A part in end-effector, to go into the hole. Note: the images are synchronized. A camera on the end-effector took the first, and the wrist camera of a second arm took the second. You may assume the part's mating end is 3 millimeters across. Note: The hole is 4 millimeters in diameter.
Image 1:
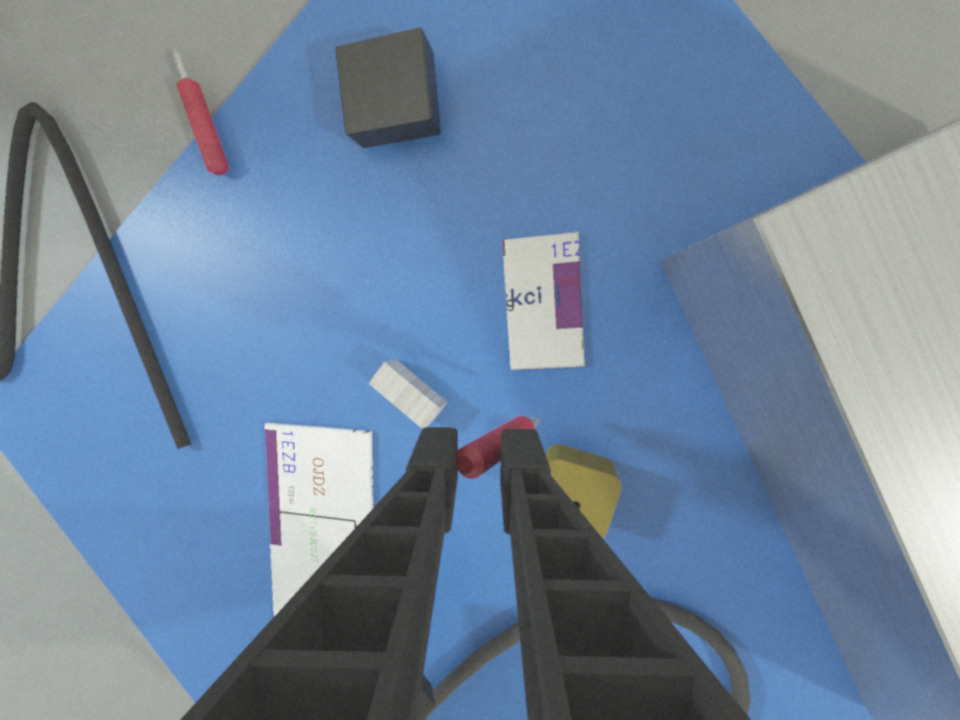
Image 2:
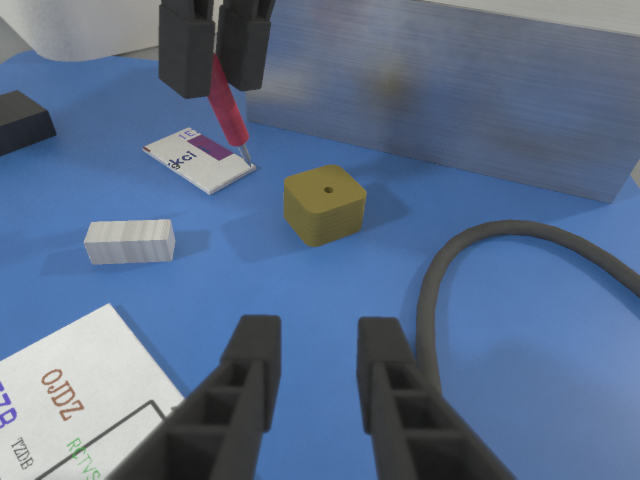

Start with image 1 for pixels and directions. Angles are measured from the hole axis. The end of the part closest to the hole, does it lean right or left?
It leans right.

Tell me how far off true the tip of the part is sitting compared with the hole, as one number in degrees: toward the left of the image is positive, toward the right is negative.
-18.1°

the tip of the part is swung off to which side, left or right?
right

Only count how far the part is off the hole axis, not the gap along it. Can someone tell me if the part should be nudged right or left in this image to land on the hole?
It should be nudged right.

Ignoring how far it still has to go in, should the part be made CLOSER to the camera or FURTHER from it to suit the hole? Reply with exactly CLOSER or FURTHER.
FURTHER

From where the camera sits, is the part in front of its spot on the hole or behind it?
in front
